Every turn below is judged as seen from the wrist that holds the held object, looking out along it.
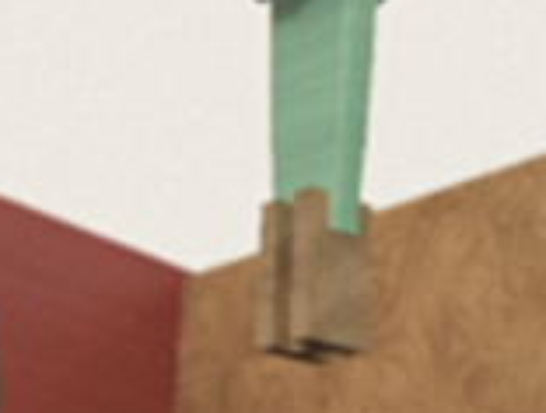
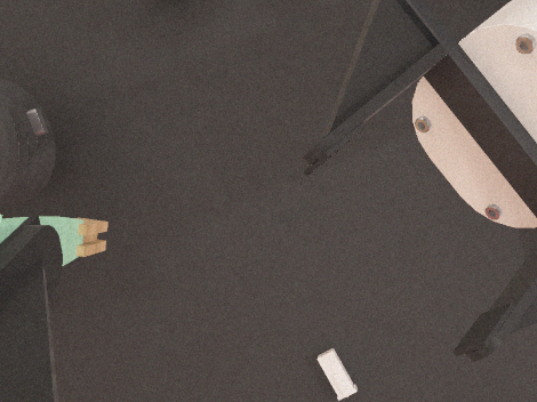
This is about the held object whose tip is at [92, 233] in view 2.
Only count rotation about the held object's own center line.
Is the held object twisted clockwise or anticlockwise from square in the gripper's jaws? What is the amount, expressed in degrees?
7° clockwise
